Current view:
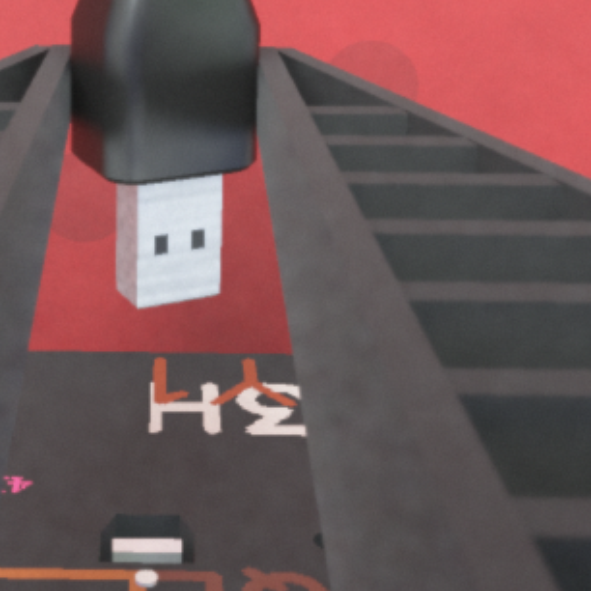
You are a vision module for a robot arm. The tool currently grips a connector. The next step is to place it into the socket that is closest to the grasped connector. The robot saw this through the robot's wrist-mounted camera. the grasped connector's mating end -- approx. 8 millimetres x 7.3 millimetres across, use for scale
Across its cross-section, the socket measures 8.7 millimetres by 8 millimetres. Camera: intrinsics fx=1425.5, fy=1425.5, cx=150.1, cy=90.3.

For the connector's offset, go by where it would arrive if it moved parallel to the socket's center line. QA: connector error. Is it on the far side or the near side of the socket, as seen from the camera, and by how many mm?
Far side, 1 mm

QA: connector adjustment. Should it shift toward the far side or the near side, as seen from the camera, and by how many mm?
Near side, 1 mm

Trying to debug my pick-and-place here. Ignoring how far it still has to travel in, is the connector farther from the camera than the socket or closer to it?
Farther

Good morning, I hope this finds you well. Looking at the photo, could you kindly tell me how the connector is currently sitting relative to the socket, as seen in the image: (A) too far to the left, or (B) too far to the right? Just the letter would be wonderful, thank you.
B

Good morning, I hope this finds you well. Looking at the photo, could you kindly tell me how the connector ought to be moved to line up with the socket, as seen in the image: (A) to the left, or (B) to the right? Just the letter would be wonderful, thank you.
A

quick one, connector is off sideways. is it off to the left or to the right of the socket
to the right

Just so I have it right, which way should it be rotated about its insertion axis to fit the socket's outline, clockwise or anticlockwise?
Clockwise
